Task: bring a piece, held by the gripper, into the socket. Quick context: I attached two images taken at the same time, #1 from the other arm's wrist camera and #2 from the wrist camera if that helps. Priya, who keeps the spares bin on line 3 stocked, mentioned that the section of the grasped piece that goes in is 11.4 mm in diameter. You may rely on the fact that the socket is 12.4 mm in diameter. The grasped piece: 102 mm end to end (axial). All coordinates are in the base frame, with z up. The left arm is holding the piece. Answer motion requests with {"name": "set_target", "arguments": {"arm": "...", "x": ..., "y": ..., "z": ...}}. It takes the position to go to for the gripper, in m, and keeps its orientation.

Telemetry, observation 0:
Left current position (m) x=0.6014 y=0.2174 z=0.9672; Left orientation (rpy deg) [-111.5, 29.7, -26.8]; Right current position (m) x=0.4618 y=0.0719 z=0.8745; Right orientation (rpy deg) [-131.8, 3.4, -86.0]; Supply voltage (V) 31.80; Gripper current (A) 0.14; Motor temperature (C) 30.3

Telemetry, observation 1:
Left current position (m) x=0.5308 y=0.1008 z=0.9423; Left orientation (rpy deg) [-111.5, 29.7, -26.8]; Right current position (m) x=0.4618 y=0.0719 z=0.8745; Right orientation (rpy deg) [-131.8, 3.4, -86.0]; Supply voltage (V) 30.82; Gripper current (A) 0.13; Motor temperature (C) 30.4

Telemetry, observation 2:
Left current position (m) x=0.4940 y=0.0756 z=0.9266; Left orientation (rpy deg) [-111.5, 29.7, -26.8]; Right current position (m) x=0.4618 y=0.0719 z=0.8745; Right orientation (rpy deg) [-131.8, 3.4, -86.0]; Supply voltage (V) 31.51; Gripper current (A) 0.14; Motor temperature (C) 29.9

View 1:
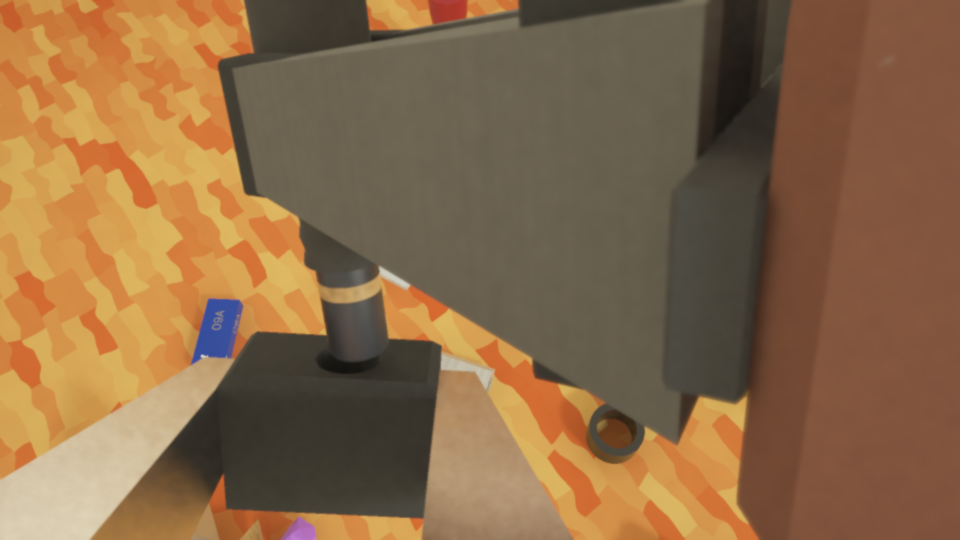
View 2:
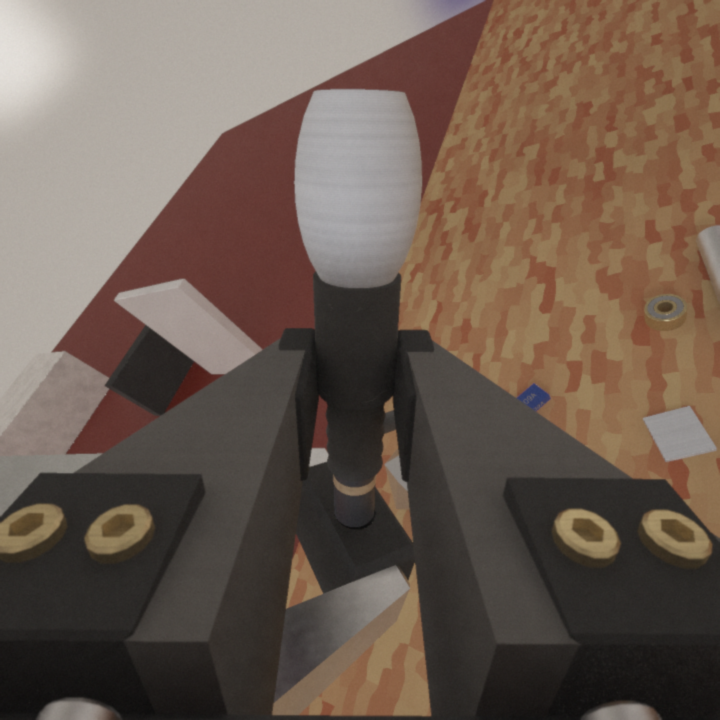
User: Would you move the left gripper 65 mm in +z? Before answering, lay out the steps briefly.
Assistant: Now at x=0.4940 y=0.0756 z=0.9266
Move by x=0.0000 y=0.0000 z=0.0650
x: 0.4940 + 0.0000 = 0.4940
y: 0.0756 + 0.0000 = 0.0756
z: 0.9266 + 0.0650 = 0.9916
Answer: {"name": "set_target", "arguments": {"arm": "left", "x": 0.4940, "y": 0.0756, "z": 0.9916}}
